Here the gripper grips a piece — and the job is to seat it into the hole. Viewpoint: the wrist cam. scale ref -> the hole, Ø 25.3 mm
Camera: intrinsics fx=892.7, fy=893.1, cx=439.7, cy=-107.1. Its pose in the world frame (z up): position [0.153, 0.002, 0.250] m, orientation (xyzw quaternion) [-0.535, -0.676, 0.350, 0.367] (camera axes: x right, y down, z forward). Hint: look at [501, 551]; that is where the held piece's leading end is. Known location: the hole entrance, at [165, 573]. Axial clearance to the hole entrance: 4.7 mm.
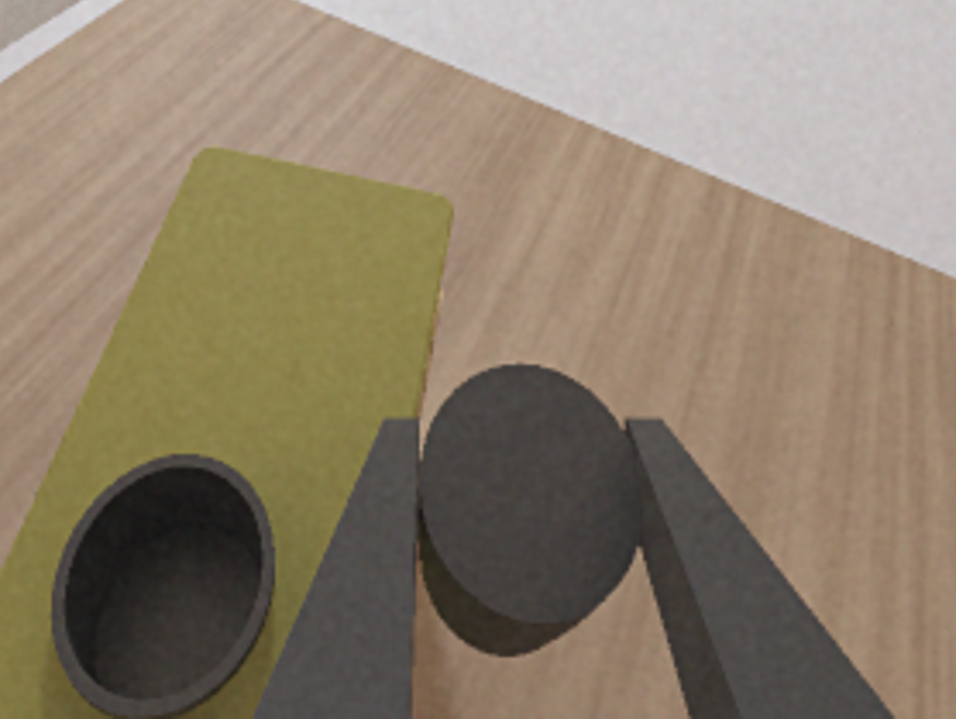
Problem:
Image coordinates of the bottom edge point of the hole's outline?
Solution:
[141, 699]
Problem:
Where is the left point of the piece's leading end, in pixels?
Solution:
[419, 549]
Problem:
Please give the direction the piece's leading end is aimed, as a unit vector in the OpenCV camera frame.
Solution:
[-0.09, 0.78, 0.62]
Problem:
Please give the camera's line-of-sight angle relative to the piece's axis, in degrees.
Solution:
17
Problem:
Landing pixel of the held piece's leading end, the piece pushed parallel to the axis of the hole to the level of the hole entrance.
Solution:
[496, 562]
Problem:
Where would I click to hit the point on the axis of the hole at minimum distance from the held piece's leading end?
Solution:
[162, 562]
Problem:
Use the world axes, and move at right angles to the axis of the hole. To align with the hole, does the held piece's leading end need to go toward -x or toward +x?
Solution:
+x
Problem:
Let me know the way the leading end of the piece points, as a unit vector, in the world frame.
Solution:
[-0.17, 0.00, -0.99]
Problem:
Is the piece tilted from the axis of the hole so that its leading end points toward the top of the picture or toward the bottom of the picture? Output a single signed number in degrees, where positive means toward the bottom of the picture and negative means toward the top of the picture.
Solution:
0
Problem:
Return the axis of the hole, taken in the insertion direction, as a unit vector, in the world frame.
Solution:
[-0.17, 0.00, -0.99]
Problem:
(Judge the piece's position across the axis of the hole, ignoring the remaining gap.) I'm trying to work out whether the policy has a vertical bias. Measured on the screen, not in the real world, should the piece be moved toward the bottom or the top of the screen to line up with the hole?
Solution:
Bottom
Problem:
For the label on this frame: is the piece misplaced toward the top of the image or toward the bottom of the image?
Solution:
Top
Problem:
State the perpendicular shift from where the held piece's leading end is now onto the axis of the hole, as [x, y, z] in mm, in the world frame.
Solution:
[10.0, -43.3, -1.7]
